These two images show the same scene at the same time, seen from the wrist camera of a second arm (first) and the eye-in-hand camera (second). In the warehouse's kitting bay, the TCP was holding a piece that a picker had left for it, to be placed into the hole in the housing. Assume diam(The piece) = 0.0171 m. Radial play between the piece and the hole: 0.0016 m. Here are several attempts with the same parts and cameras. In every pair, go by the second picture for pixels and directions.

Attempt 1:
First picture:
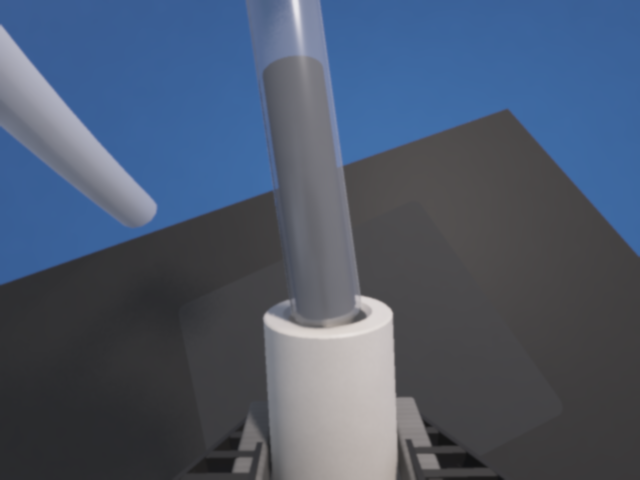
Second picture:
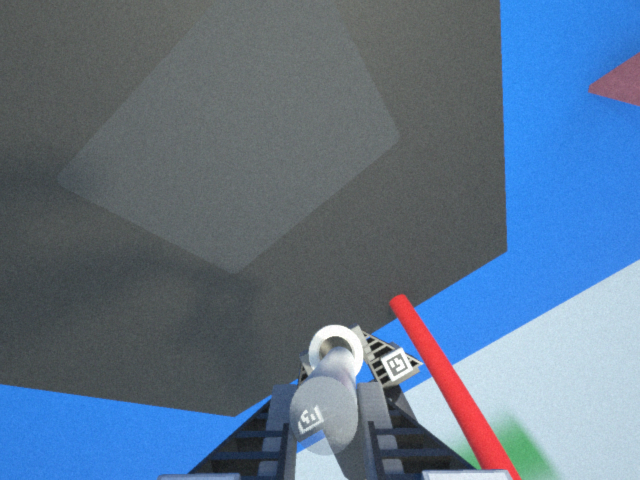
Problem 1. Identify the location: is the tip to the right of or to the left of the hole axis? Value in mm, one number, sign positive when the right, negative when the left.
2
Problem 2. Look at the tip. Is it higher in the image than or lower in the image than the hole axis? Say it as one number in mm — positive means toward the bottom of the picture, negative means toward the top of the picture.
4
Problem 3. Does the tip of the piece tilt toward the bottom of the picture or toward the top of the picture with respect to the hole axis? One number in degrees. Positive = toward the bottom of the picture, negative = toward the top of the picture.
-1.9
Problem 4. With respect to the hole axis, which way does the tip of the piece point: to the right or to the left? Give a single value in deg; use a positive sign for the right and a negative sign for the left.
5.1
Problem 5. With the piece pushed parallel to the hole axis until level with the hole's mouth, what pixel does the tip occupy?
(339, 361)

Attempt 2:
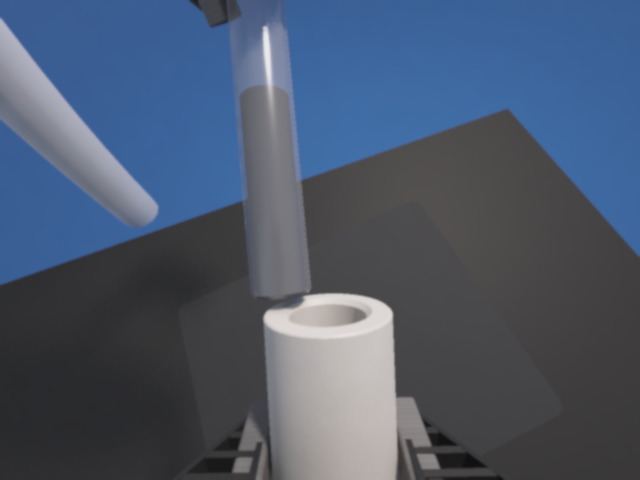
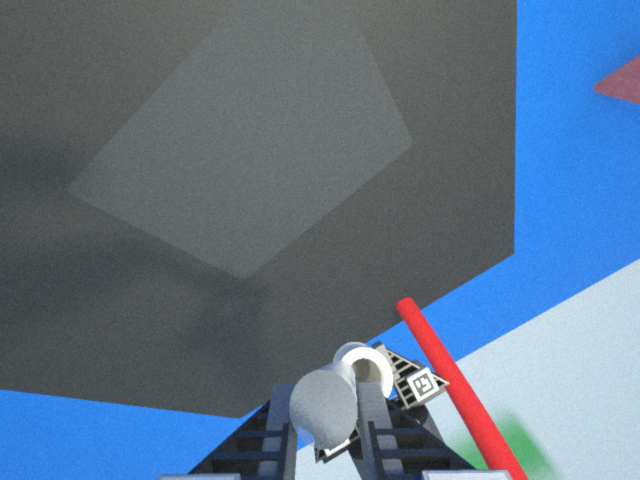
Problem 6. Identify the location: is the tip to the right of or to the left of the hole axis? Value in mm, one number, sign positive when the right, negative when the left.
-15
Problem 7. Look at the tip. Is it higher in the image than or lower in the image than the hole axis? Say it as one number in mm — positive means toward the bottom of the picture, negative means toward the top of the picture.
-1
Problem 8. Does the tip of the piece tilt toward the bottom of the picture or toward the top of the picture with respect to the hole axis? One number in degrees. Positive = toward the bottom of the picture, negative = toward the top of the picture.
3.7
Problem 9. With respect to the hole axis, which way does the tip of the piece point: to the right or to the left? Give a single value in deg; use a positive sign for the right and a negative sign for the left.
5.1
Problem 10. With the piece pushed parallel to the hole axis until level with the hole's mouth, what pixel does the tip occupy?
(340, 375)

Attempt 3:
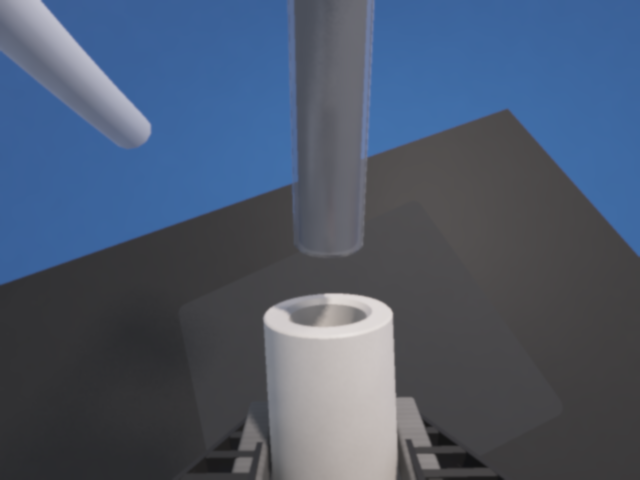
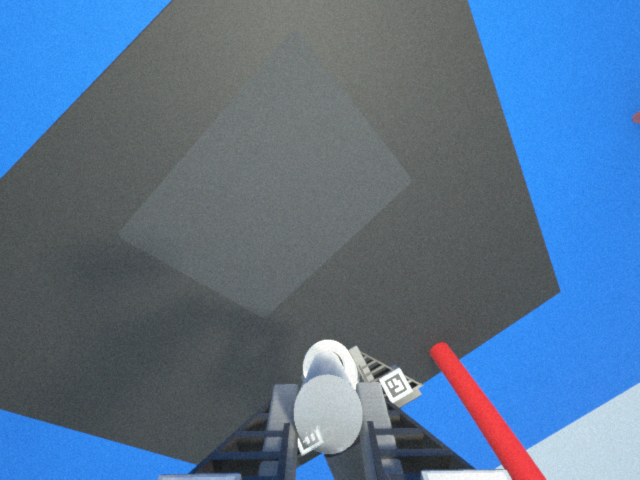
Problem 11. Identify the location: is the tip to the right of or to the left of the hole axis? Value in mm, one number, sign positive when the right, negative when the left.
2
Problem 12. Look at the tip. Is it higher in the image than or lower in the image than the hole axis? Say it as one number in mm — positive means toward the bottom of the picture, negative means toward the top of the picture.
1
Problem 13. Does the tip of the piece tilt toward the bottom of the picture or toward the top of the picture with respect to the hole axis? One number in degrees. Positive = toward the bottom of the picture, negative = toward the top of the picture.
-11.6
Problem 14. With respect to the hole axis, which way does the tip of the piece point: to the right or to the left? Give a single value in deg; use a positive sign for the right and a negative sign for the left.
-8.6
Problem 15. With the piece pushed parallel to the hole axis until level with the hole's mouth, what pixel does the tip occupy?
(330, 368)

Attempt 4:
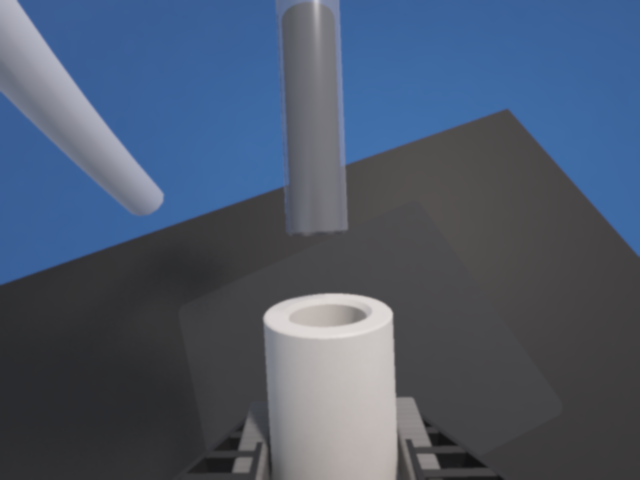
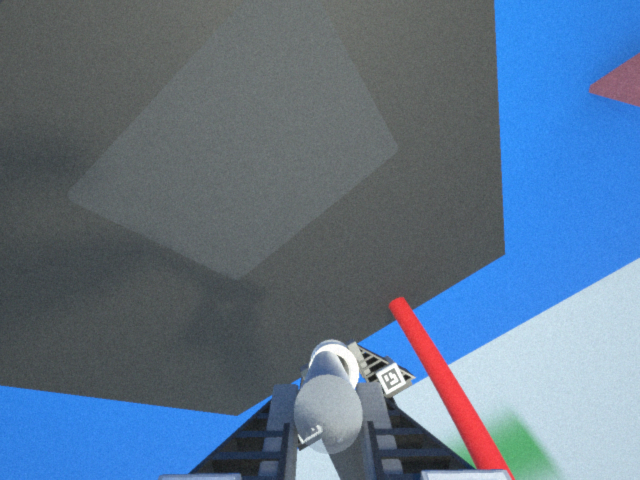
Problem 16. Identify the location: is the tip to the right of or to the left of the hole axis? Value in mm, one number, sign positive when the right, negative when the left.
-5
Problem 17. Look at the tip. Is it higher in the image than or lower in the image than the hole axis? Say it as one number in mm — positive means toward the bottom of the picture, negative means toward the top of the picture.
-5
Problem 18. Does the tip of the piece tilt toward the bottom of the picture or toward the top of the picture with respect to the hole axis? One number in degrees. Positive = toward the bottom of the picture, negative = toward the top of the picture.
0.1
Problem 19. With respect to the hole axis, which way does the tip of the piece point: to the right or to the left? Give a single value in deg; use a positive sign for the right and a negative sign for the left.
-0.3
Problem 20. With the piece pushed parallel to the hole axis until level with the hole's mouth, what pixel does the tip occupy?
(326, 362)

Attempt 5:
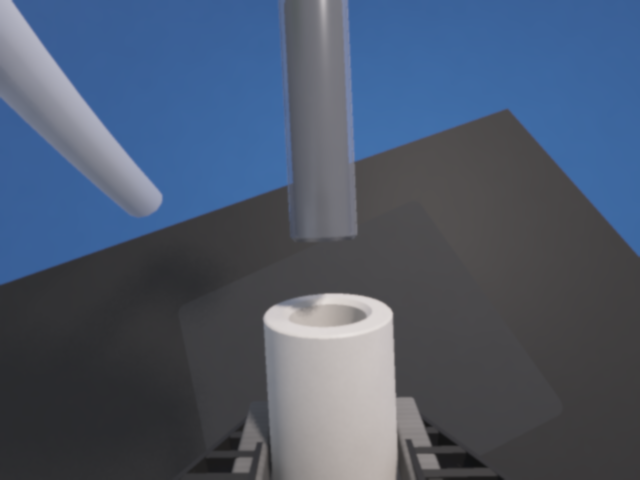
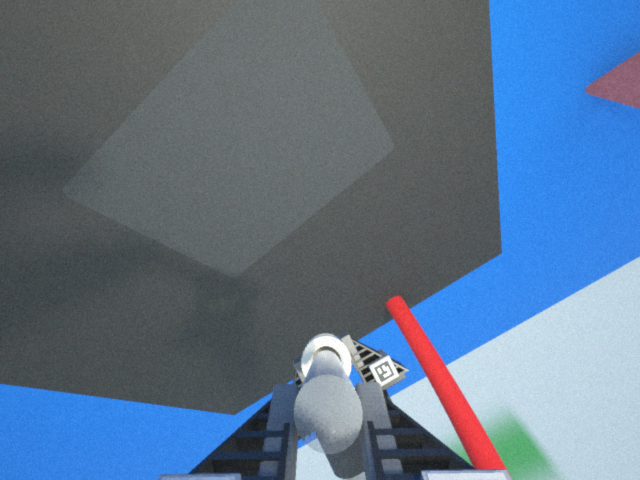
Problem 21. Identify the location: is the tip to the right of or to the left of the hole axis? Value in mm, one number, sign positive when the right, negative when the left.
0
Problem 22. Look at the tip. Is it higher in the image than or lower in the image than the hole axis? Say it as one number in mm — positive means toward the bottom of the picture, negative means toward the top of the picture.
0
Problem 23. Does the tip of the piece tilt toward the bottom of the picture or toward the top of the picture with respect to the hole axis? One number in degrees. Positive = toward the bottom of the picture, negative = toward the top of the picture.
0.0
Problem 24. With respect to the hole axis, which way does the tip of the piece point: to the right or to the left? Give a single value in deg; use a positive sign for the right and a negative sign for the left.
0.0
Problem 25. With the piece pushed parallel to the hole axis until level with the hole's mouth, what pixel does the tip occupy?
(326, 362)

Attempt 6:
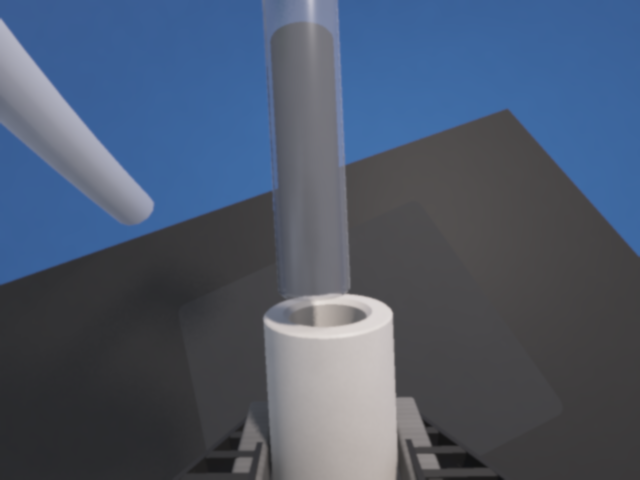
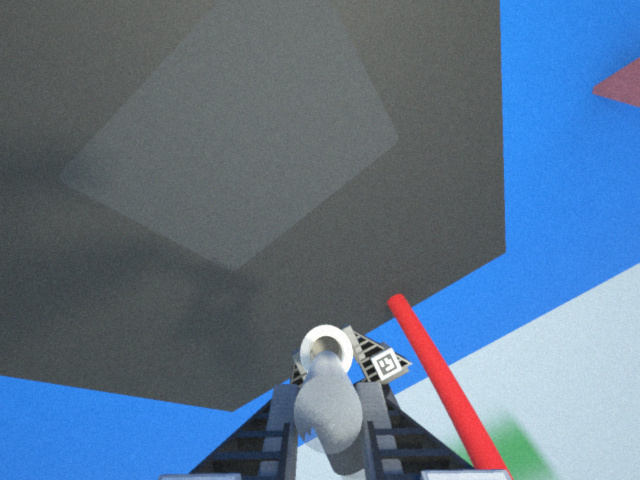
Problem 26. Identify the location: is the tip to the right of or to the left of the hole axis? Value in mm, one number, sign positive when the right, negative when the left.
0
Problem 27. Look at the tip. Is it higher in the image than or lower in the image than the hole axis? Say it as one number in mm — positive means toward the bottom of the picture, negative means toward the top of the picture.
7
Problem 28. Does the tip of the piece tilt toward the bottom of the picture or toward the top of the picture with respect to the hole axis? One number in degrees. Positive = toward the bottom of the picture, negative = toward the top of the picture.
0.0
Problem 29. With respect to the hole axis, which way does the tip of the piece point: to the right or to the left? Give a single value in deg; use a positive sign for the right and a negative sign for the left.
0.1
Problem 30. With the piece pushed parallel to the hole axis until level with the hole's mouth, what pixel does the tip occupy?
(326, 364)
